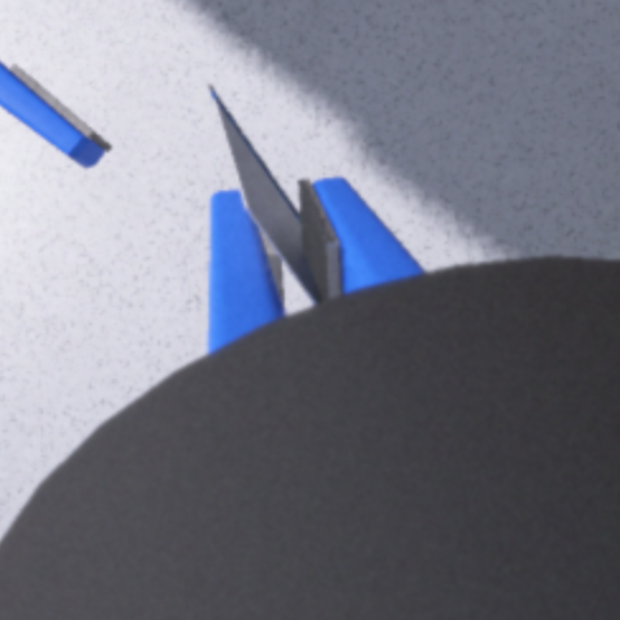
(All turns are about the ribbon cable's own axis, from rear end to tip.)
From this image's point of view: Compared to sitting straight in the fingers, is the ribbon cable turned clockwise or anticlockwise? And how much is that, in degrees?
anticlockwise, 28°
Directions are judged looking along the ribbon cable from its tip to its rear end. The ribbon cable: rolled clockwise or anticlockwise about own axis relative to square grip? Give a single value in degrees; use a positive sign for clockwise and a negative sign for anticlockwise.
+28
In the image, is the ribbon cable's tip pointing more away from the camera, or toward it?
away
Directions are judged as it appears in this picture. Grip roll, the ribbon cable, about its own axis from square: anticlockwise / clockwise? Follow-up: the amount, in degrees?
anticlockwise, 28°
